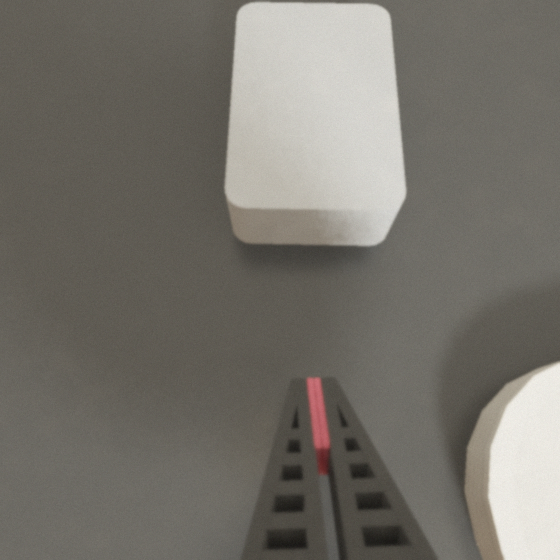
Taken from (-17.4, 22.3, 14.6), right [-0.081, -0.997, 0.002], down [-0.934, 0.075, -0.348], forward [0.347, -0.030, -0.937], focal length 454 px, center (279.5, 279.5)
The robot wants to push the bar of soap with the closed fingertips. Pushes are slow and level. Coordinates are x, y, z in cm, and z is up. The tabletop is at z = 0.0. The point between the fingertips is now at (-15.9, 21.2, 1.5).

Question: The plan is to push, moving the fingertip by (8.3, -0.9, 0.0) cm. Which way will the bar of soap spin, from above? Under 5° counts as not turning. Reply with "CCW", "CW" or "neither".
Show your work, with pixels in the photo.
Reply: The push goes from (313, 391) to (313, 144).
In the photo, it goes mostly up.
The center of mass is at (311, 121). Projected to the push's height, it's at (312, 116).
The push's line passes through the center of mass.
Pushing up, through the center of mass, slides it with almost no turn.
Answer: neither
